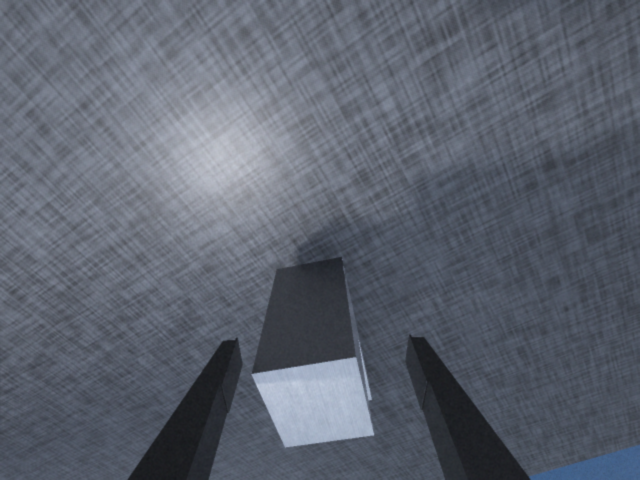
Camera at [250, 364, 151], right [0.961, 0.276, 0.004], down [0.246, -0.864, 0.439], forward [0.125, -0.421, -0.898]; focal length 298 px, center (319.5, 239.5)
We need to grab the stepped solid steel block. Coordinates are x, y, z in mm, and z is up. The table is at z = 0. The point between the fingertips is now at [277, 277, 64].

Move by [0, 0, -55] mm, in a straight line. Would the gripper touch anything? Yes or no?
No

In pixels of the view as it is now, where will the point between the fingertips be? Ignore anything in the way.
[322, 274]

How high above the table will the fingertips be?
9 mm
